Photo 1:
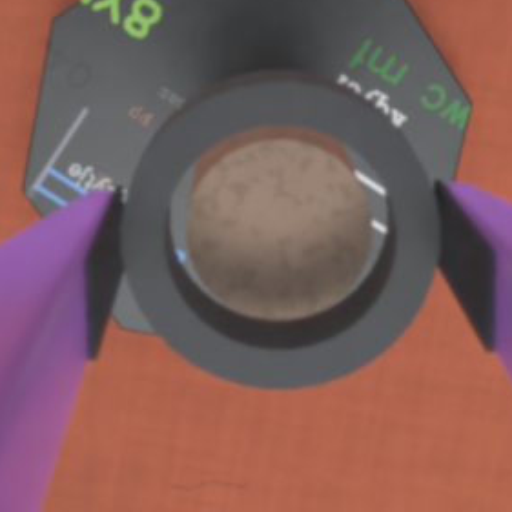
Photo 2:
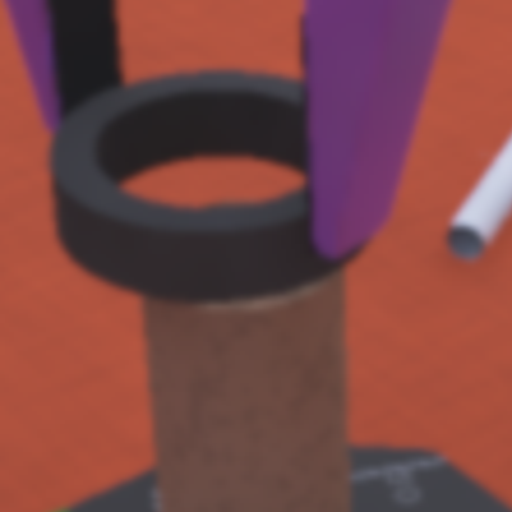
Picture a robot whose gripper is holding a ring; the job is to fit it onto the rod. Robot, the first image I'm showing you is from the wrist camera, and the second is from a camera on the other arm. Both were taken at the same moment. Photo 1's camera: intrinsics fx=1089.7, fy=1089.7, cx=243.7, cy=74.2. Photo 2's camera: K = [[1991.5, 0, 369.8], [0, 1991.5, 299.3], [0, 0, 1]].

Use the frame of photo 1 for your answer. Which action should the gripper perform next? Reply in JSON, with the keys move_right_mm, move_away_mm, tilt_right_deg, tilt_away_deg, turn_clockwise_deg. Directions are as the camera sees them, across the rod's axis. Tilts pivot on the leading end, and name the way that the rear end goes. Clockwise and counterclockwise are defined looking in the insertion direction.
{"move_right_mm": -0.1, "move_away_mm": 3.7, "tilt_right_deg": 1, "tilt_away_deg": 0, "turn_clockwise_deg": 0}
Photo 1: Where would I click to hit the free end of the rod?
[279, 231]
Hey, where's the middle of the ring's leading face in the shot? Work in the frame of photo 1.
[278, 216]
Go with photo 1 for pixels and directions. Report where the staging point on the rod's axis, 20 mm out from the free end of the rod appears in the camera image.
[287, 288]
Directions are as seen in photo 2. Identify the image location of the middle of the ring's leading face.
[217, 216]
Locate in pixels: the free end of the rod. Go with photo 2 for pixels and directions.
[241, 252]
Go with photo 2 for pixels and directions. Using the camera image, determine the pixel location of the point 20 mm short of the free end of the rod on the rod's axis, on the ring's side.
[232, 87]
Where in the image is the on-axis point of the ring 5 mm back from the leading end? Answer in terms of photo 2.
[215, 175]
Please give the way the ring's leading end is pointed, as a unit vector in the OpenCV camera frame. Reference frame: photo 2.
[-0.01, 0.83, 0.55]
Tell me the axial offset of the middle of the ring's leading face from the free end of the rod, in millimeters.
6.4 mm
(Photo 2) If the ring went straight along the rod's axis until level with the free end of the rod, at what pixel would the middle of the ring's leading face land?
[220, 267]
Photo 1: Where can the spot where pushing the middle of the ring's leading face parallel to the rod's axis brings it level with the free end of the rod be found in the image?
[276, 201]
